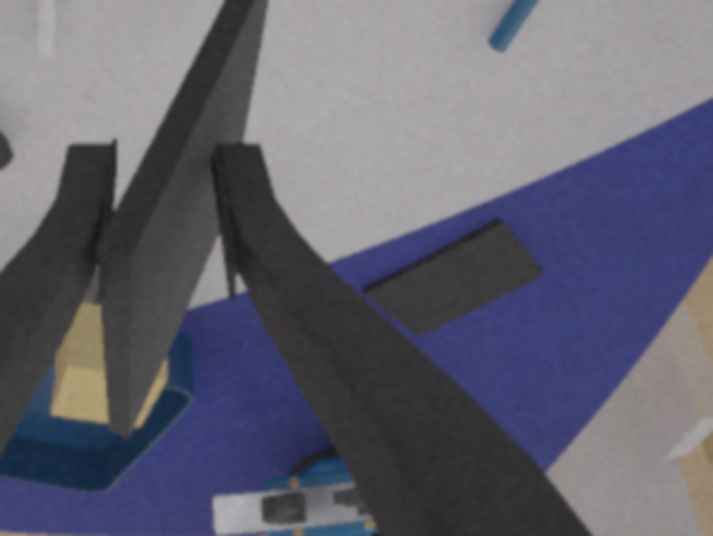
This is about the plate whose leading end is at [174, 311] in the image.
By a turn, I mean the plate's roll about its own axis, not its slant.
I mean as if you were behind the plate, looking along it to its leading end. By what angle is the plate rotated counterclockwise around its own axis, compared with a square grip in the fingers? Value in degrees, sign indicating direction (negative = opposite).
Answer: -22.2
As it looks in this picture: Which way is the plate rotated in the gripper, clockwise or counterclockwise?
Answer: clockwise
